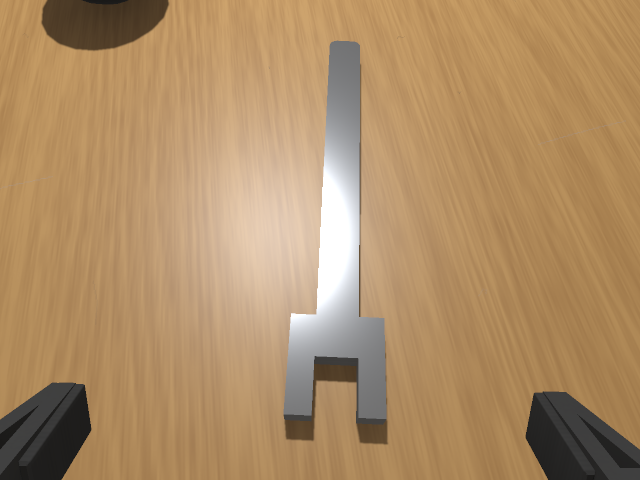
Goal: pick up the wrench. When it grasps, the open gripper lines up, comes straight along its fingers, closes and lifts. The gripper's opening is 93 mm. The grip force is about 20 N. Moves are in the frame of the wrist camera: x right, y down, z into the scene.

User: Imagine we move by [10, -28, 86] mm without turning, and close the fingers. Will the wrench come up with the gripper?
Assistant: Yes.

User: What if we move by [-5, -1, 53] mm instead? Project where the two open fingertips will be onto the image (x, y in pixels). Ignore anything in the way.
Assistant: [147, 348] and [443, 354]

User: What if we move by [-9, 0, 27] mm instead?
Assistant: [101, 373] and [455, 380]
